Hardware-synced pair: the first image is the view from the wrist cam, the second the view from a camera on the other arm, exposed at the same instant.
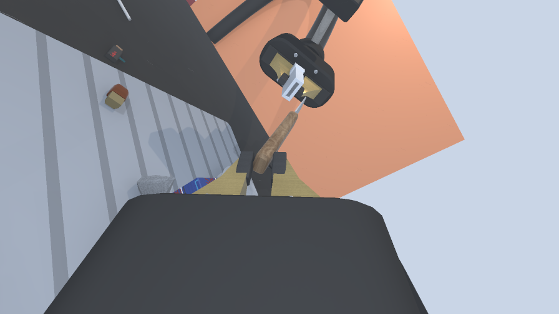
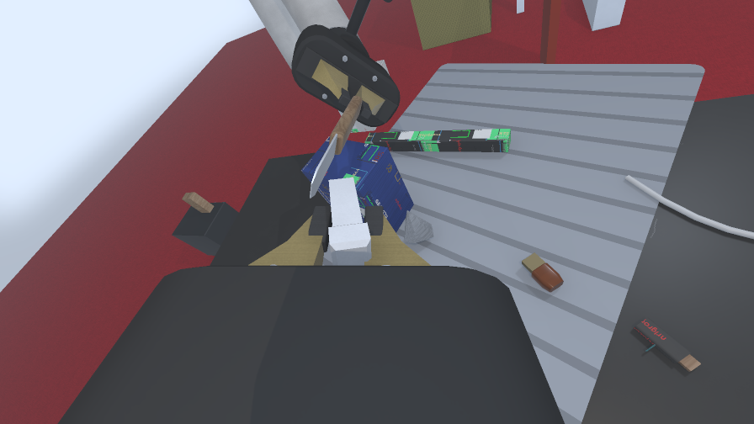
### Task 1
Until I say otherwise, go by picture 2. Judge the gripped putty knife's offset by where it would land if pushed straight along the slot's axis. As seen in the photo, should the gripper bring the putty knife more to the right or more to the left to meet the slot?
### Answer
It should bring it more to the right.

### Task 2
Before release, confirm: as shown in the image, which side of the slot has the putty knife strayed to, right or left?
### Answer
Left

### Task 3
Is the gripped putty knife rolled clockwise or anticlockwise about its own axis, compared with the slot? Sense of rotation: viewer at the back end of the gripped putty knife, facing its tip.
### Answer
Anticlockwise

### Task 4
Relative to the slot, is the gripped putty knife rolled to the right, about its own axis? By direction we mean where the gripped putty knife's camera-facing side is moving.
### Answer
Yes

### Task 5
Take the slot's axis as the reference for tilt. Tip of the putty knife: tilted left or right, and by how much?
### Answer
Left by 17.1°

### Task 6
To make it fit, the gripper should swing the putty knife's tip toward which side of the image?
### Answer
Right

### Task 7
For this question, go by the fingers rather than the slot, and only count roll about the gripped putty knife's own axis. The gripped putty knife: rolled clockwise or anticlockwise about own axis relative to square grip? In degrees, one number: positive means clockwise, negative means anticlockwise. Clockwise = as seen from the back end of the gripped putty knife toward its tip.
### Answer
22.1
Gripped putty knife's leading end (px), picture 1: (304, 101)
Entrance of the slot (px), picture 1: (292, 90)
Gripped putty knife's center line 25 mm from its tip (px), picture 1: (299, 108)
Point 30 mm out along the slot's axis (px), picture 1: (292, 102)
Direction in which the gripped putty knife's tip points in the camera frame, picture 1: [0.31, -0.50, 0.81]
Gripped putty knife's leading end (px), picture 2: (310, 191)
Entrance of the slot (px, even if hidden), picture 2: (343, 201)
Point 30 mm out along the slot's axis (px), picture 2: (339, 170)
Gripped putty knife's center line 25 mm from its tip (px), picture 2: (323, 167)
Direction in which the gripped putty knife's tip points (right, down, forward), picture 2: [-0.13, 0.62, -0.77]
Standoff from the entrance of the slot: 11 mm
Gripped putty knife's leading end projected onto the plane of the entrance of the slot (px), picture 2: (310, 204)
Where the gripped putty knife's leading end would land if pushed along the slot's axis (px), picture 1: (303, 97)
